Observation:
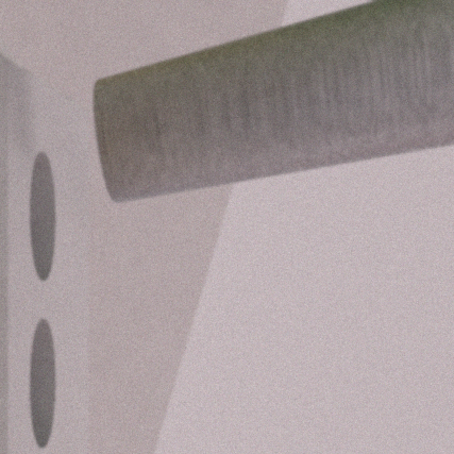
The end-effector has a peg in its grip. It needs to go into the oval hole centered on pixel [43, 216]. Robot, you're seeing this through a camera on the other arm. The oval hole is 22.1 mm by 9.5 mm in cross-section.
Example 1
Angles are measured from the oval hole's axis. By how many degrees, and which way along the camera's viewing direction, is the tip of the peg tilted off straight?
3° away from the camera
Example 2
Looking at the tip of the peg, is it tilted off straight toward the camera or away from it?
Away
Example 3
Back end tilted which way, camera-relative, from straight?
Toward the camera.
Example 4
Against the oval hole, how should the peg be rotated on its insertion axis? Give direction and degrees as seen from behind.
Clockwise 12°
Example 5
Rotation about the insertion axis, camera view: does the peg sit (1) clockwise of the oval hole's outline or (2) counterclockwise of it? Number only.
2
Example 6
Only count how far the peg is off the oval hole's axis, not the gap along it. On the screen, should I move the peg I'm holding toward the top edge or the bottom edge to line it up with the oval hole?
bottom
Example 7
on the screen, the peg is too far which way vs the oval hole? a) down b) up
b
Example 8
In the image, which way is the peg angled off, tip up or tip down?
Tip down
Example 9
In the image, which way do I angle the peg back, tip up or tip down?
Tip up
